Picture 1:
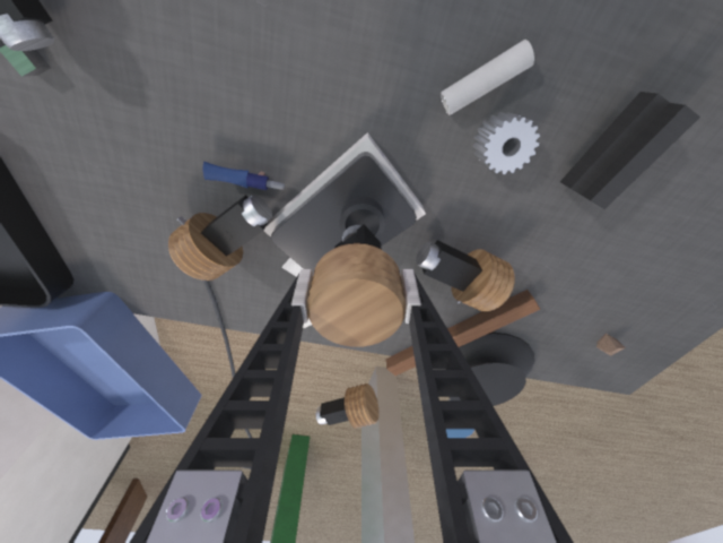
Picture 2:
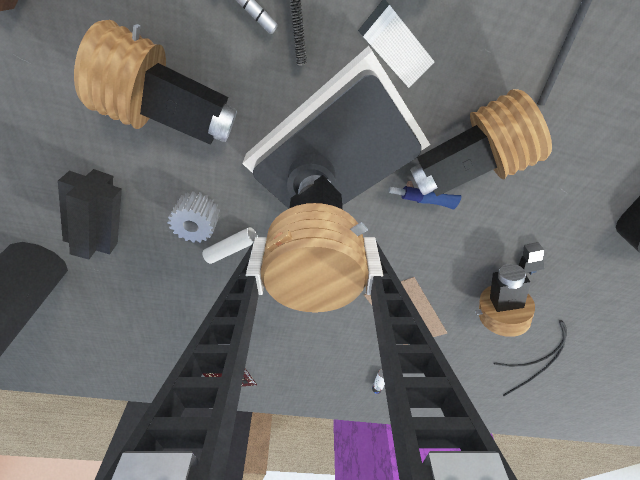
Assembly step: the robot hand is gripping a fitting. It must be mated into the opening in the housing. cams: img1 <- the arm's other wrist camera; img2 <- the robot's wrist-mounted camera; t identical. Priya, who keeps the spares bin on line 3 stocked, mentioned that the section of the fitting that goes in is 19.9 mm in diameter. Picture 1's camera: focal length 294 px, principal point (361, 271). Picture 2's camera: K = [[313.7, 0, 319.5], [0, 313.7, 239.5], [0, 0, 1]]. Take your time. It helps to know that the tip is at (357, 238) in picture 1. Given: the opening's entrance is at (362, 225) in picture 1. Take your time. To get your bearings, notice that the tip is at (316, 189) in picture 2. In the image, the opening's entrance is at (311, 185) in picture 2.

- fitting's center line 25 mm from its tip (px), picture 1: (357, 260)
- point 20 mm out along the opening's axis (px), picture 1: (362, 240)
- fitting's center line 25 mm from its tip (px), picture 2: (315, 216)
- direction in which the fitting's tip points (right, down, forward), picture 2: [0.00, -0.67, 0.74]
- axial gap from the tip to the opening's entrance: 10 mm
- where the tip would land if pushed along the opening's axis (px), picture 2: (316, 179)
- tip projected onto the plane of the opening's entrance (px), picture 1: (358, 230)
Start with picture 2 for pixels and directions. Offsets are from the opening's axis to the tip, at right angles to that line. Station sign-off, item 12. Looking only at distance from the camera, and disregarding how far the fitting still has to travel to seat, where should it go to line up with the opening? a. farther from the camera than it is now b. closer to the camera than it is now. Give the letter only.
a
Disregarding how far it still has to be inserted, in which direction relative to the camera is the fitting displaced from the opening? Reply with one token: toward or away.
toward
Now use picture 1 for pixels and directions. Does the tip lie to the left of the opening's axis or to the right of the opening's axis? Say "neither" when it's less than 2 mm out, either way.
left
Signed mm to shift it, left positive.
-3 mm
